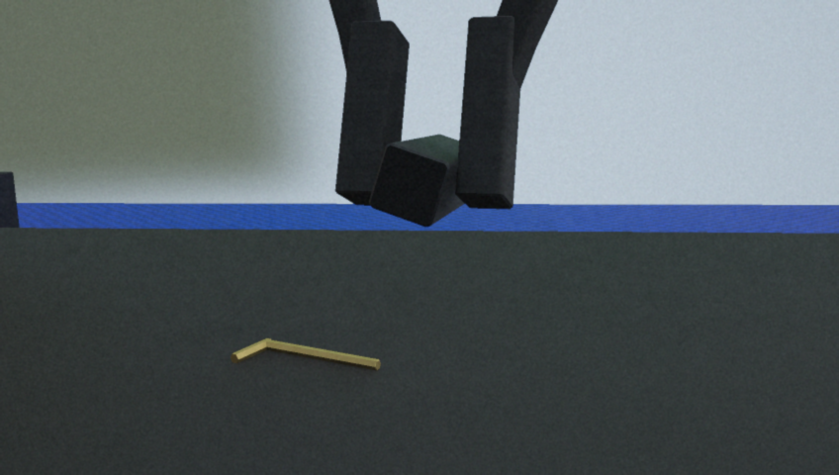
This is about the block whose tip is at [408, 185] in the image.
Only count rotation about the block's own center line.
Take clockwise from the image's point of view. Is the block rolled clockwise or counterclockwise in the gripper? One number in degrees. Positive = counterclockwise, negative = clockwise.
-18.3
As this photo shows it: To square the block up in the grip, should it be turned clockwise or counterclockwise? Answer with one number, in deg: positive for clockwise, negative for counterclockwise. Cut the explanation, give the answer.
-18.3
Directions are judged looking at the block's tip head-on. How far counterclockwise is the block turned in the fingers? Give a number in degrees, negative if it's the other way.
-18.3
